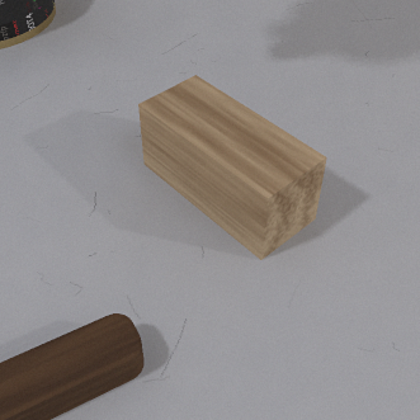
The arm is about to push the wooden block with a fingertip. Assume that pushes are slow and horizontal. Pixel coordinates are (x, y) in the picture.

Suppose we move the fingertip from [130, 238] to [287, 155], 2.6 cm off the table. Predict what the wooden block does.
It slides, and turns counterclockwise by about 50° (seen from above).

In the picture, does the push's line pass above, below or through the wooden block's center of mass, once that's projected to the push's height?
Below it

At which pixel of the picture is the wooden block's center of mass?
[226, 161]

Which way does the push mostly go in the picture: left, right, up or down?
right
